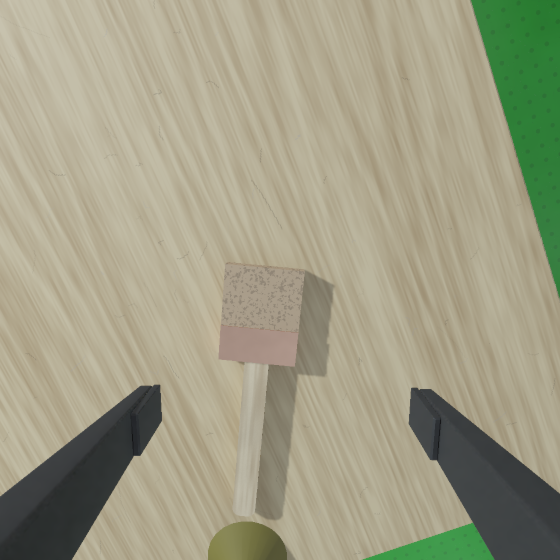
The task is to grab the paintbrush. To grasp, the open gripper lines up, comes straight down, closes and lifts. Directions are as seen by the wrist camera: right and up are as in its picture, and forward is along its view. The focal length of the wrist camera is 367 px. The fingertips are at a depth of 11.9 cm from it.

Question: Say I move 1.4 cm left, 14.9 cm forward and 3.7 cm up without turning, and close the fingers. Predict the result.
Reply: It's held firmly, and lifts cleanly.

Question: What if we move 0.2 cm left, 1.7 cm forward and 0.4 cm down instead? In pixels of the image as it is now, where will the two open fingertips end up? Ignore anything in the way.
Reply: (169, 396) and (386, 399)

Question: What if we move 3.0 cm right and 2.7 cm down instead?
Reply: (255, 486) and (504, 491)

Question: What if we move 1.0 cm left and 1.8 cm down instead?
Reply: (130, 457) and (377, 461)

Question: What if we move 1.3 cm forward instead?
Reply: (173, 390) and (396, 393)

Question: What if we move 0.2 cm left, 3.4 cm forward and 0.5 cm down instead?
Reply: (183, 387) and (375, 389)

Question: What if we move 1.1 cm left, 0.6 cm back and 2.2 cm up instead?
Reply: (121, 338) and (381, 341)

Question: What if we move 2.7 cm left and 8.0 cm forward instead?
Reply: (159, 353) and (306, 354)
